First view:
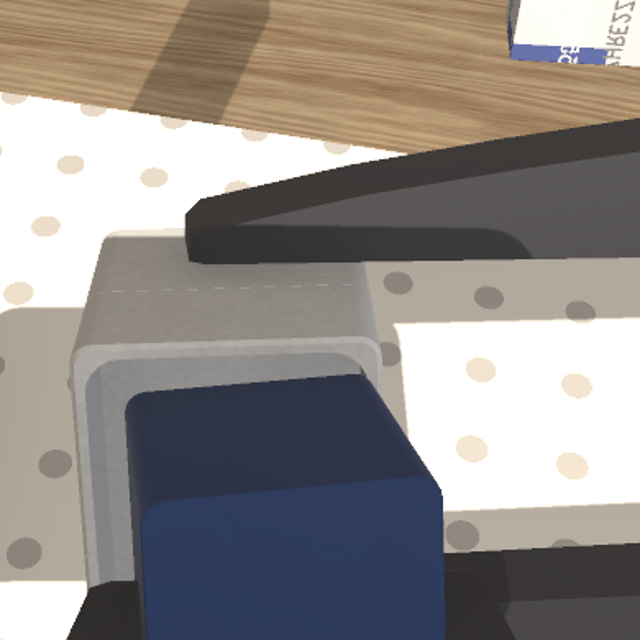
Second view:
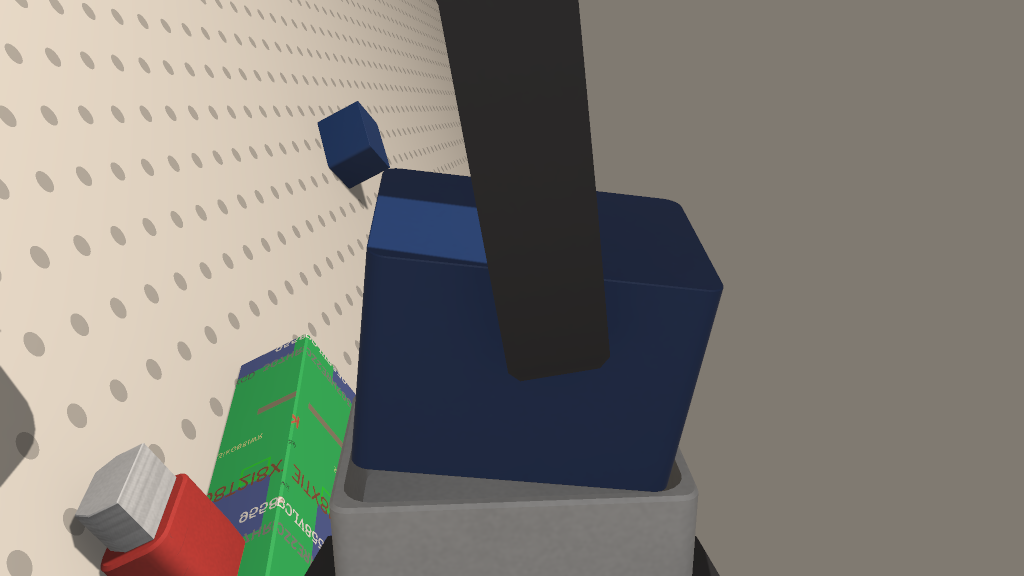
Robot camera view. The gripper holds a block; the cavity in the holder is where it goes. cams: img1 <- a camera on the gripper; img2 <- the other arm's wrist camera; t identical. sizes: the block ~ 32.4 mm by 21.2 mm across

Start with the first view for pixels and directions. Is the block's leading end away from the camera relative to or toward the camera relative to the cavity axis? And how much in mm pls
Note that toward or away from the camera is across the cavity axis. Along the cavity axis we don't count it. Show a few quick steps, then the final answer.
The first view: leading end at [257, 562], cavity at [233, 537]
The second view: leading end at [508, 417], cavity at [509, 436]
Let g be the gap along the axis, d the offset away from the first view's camera, and s the offset to the right in the first view
s ≈ 2.2 mm
In the first view it looks 2.0 mm out along the axis: 0.53 g + 0.85 d - 0.01 s = 2.0
In the second view it looks 2.1 mm out along the axis: 0.87 g - 0.5 s = 2.1
Solving: g = 3.7 mm, d = 0.1 mm
=> Away, 0.1 mm
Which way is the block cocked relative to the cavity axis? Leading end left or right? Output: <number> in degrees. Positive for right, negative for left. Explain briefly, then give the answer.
Leading end at [257, 562]
10 mm back along its center line: [274, 616]
If it were straight, that would be at [257, 633]
The difference has a component of 16.2 px right
At about 12.56 px/mm, that's 16.2 / 12.56 = 1.3 mm
Its tail end leans asin(1.3 / 10) = 7° that way, so its leading end points left
=> -7
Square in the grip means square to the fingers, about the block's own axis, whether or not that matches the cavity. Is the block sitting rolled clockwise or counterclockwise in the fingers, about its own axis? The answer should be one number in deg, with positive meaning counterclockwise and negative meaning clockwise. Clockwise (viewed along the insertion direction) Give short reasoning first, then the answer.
Across its leading end, its midline runs from [134, 575] to [378, 549]
Square in the fingers, that would run from [134, 574] to [378, 550]
So it's rolled about 1° counterclockwise
=> +1
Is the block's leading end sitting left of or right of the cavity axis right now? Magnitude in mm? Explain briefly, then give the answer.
Leading end at [257, 562], cavity at [233, 537]
Gap along the axis ≈ 3.7 mm
Pushed straight in, it lands at [257, 538]
Its miss has a component of 24.8 px right
Scale that way ≈ 11.33 px/mm
Offset = 24.8 / 11.33 = 2.2 mm
=> Right, 2.2 mm
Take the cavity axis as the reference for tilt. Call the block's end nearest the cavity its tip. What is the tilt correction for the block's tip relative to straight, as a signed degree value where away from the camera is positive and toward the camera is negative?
-8°
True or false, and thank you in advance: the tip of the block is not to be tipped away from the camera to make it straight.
True
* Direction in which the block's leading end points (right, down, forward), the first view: [-0.16, -0.17, 0.97]
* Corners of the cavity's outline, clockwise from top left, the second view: [363, 393], [643, 384], [688, 490], [340, 503]
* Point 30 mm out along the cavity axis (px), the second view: [507, 178]
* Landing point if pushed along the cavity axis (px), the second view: [508, 446]
